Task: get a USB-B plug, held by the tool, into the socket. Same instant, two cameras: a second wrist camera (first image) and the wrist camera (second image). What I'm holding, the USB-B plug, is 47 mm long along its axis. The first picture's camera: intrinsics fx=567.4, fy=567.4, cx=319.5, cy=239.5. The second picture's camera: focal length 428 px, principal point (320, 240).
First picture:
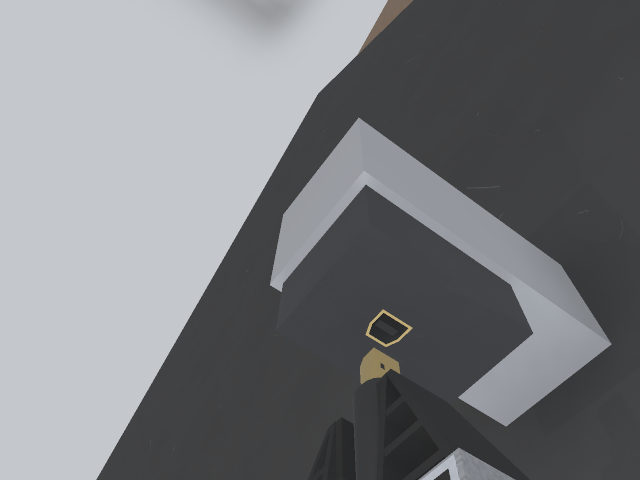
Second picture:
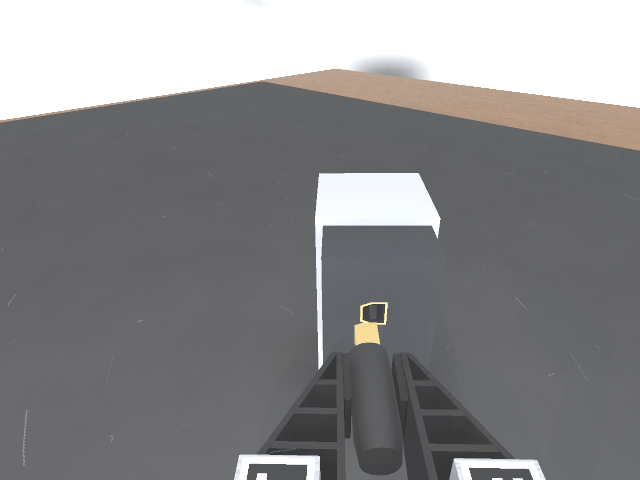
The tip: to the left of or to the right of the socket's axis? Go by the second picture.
left

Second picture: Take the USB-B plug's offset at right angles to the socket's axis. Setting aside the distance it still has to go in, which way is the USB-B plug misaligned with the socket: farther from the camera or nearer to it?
Nearer

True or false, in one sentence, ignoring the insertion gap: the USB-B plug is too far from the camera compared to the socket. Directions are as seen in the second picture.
False, it is not too far from the camera.

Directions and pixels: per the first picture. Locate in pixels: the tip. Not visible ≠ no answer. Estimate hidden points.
(377, 363)

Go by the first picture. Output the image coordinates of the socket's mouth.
(386, 329)

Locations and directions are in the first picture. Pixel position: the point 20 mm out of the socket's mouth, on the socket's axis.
(392, 382)

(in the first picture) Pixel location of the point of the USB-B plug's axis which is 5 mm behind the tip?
(378, 376)

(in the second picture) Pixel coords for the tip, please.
(365, 331)

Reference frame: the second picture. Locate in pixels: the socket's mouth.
(373, 313)

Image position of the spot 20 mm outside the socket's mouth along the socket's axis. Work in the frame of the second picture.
(378, 353)

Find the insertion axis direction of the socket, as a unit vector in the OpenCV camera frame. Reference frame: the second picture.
[0.03, -0.49, 0.87]

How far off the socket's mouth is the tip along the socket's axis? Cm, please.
1.1 cm

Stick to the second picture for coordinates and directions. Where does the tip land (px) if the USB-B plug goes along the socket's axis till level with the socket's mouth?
(363, 311)

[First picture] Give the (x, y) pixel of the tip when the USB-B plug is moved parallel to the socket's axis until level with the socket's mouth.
(374, 336)
